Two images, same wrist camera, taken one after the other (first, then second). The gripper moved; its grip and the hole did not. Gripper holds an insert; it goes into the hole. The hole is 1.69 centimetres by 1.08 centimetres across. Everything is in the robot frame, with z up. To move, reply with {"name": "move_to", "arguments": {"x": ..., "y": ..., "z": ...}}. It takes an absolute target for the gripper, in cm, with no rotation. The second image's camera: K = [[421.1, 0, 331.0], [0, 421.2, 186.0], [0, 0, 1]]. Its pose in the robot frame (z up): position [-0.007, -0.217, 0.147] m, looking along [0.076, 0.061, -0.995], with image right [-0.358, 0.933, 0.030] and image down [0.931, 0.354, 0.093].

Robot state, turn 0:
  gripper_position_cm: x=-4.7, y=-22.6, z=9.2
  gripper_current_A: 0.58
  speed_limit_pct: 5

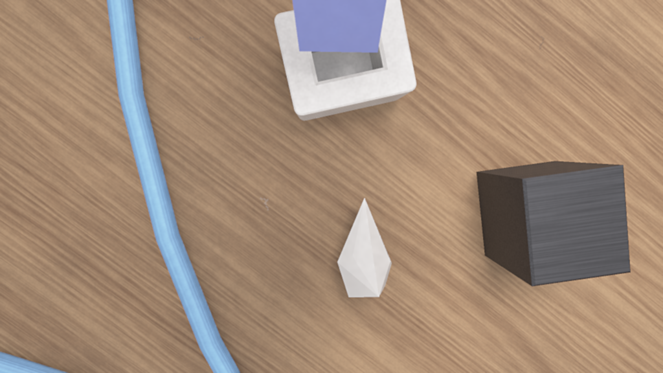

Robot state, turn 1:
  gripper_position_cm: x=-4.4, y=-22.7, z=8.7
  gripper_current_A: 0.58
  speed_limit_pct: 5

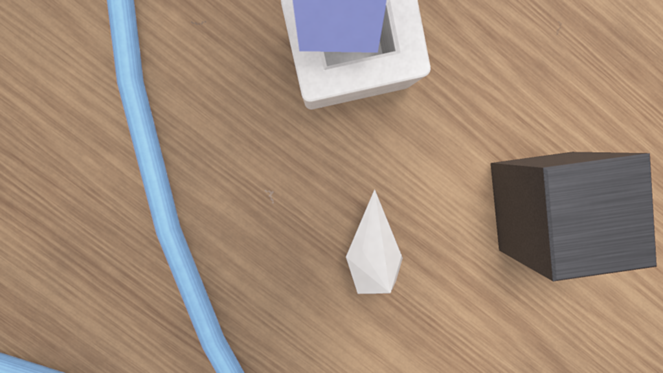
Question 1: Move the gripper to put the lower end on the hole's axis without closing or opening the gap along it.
{"name": "move_to", "arguments": {"x": -4.7, "y": -22.3, "z": 8.7}}
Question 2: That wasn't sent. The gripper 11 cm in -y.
{"name": "move_to", "arguments": {"x": -4.4, "y": -33.7, "z": 8.7}}
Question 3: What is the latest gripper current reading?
0.58 A
